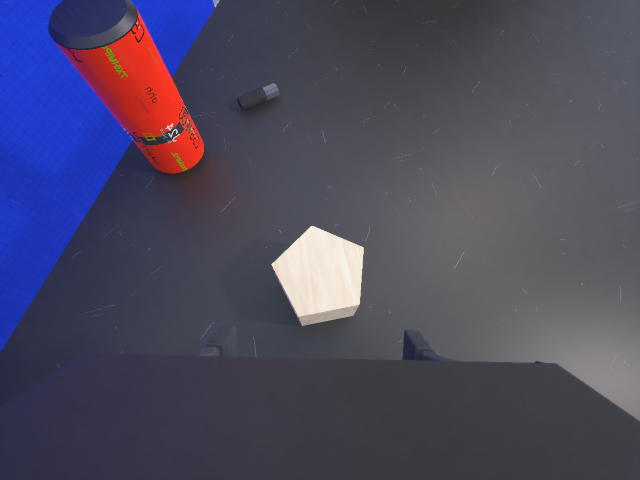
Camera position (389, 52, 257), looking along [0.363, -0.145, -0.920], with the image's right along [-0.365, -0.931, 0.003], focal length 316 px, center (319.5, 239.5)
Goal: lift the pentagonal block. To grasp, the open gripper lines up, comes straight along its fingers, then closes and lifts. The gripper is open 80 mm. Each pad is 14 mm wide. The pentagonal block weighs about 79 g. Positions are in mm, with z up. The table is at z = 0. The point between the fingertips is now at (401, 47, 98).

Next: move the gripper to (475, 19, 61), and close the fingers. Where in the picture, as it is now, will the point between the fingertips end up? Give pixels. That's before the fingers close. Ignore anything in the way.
(317, 227)

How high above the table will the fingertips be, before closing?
61 mm

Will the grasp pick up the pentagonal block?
No.
